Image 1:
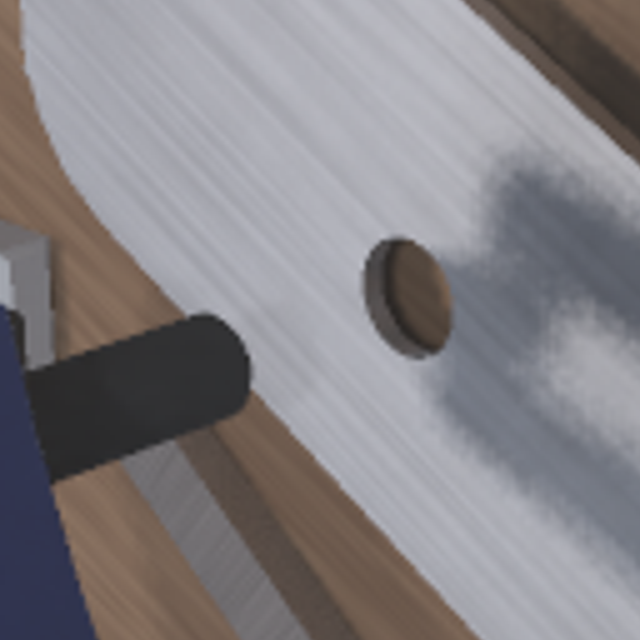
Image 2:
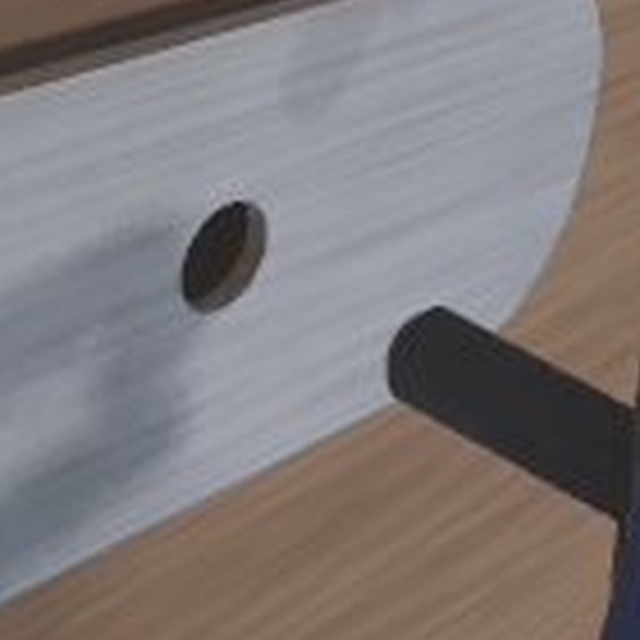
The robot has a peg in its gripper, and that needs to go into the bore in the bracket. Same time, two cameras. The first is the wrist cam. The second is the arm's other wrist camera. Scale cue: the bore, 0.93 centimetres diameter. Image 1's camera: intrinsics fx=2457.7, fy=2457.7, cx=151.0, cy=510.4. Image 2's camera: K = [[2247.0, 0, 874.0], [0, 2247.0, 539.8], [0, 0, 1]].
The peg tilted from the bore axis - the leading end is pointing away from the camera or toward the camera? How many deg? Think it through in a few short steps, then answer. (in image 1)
If it were straight, the peg would be seen about 52° from end-on
It's seen about 52° from end-on
Its rear end leans 52 - 52 = 0°
Final answer: 0 degrees
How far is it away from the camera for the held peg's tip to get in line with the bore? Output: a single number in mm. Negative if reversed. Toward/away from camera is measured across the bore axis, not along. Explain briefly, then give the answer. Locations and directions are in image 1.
Image 1: leading end at [225, 361], bore at [407, 298]
Image 2: leading end at [410, 347], bore at [225, 257]
Let g be the gap along the axis, d the offset away from image 1's camera, and s the offset downward in image 1
s ≈ -0.1 mm
In image 1 it looks 13.3 mm out along the axis: 0.74 g + 0.67 d = 13.3
In image 2 it looks -0.8 mm across the axis (down is positive): -1.0 d + 0.02 s = -0.8
Solving: g = 17.3 mm, d = 0.8 mm
Final answer: -0.8
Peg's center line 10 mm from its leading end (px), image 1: [115, 400]
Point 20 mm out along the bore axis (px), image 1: [203, 371]
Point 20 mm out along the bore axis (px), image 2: [432, 371]
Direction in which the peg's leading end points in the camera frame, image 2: [-0.84, -0.45, 0.29]
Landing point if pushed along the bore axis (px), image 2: [230, 248]
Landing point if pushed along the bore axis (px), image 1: [400, 299]
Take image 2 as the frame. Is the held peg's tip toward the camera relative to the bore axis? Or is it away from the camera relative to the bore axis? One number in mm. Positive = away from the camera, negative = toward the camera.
0.1
